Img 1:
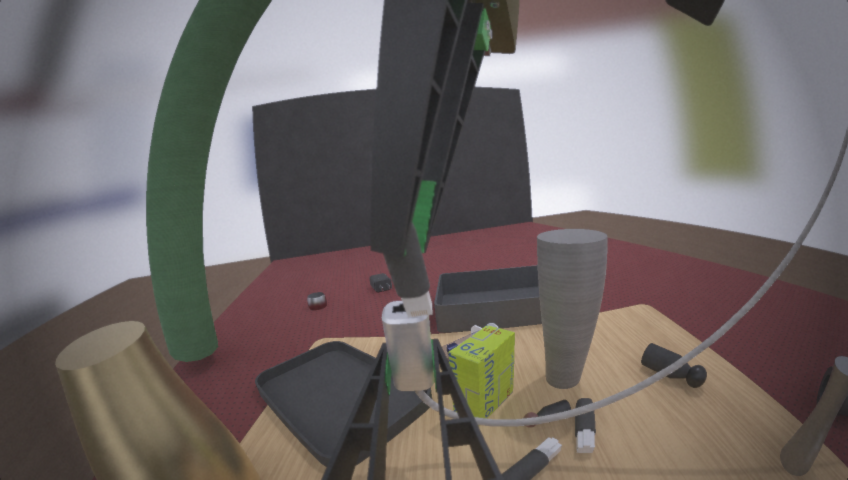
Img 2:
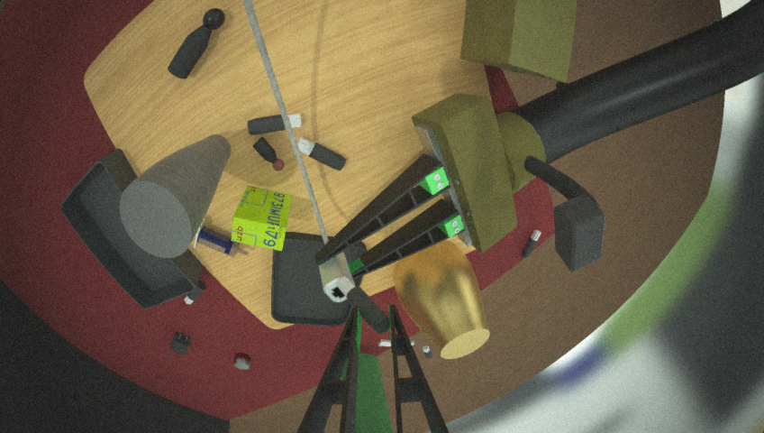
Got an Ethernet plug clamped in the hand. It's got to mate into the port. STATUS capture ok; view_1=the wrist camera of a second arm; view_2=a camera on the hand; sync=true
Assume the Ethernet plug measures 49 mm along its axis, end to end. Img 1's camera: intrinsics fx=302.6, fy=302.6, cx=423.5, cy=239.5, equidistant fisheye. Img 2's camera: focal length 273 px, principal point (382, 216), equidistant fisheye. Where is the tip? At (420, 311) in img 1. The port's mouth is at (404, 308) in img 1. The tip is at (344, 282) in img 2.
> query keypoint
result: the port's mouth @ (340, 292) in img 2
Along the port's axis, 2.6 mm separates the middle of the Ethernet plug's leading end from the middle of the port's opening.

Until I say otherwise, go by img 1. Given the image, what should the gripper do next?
Tilt the Ethernet plug's tail end 8° right and 16° farther from the camera, pivoting on its tip. Twist it 4° counterclockwise, as seen from its tail end. Move the Ethernet plug 7.7 mm left and 8.6 mm farther from the camera. Then slide it straight in.
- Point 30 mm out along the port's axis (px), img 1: (397, 253)
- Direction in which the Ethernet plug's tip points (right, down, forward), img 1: [0.20, 0.81, 0.55]
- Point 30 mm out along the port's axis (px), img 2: (348, 321)
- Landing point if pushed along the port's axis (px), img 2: (343, 280)
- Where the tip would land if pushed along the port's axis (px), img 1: (420, 315)
